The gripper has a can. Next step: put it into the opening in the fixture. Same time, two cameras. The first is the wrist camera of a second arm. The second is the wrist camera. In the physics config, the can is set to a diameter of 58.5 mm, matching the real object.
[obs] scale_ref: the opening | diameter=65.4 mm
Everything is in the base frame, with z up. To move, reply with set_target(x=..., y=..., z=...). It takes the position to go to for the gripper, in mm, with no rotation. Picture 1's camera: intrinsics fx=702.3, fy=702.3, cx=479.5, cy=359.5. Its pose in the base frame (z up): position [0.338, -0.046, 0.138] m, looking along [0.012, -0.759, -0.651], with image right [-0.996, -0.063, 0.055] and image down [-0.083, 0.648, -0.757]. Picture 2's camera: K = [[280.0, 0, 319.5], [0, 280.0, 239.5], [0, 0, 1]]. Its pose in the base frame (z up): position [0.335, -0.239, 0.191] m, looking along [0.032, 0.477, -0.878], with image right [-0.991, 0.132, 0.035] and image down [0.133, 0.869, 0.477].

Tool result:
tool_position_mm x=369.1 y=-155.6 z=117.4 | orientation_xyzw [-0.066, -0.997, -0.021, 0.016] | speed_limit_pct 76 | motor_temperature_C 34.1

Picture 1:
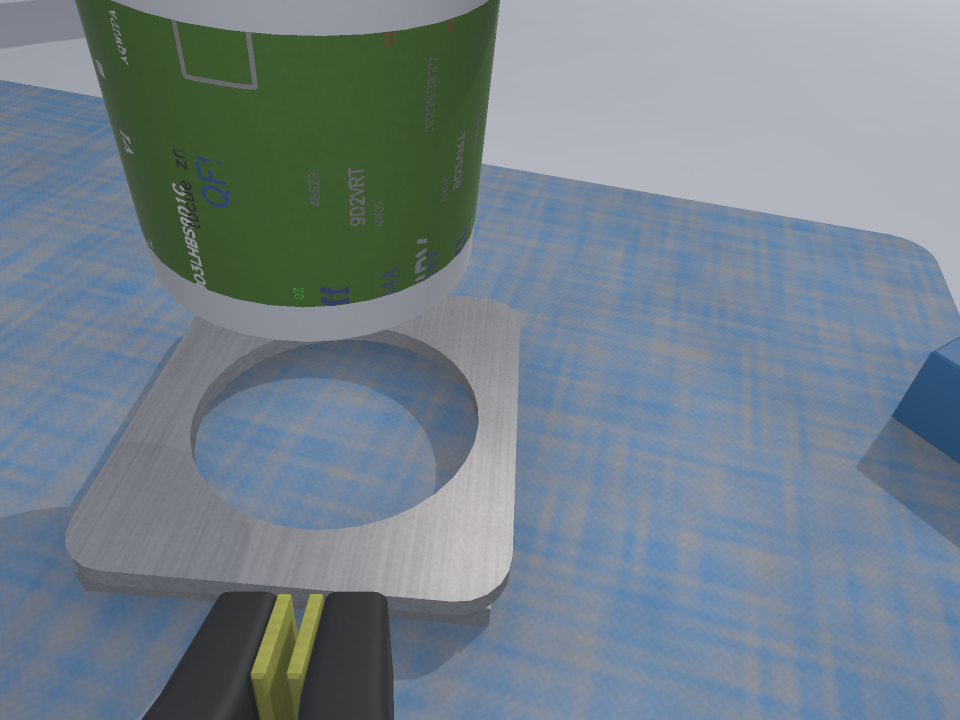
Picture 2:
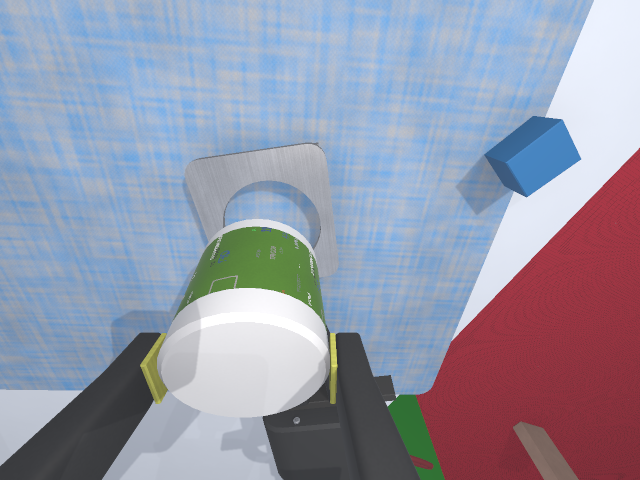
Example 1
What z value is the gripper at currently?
117.4
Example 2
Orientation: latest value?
[-0.066, -0.997, -0.021, 0.016]
